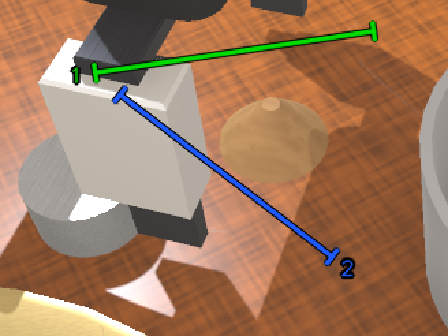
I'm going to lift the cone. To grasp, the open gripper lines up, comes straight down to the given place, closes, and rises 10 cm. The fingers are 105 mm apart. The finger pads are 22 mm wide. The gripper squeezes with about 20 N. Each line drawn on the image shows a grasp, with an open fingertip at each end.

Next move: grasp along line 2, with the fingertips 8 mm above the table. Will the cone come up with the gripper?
No
